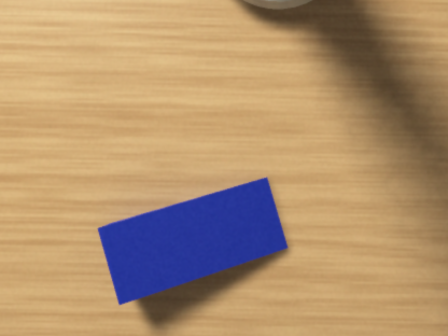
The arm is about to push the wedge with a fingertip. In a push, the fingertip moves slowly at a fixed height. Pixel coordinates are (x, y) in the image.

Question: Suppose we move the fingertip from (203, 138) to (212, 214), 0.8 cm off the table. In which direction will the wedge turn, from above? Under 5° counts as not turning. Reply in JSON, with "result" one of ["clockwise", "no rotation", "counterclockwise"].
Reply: {"result": "clockwise"}
